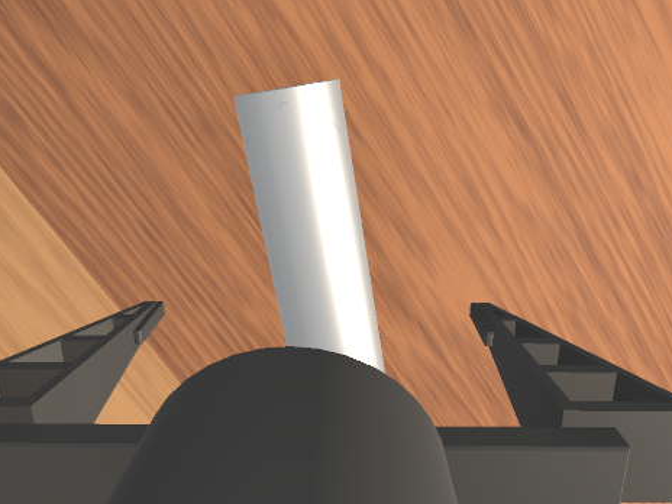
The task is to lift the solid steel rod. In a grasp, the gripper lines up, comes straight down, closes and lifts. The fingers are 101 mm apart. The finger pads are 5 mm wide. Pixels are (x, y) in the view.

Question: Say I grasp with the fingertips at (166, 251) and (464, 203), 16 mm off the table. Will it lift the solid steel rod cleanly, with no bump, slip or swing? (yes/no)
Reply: yes
